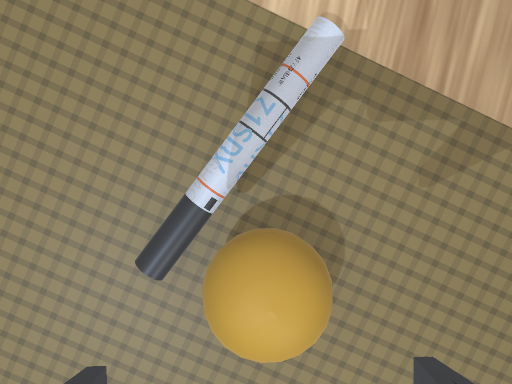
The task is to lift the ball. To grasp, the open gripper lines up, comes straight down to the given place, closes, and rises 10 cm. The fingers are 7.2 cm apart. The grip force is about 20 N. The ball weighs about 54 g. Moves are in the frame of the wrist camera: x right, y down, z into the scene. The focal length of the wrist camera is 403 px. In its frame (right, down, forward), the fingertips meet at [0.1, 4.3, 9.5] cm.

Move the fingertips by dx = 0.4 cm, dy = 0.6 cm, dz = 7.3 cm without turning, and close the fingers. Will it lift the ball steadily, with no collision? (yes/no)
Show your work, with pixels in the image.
Open fingertips: [180, 313] and [354, 308]
Their height above the table: 3.5 cm
Way in: clear.
The fingers overlap it by 2.1 cm from their tips.
Width at the pads: 5.2 cm
Once gripped, the pads press on it about 10° from head-on.
Weight: about 54 g
Center of mass: [267, 292], 0.6 cm horizontally from the middle of where it's gripped
The pads can hold that.
Answer: yes
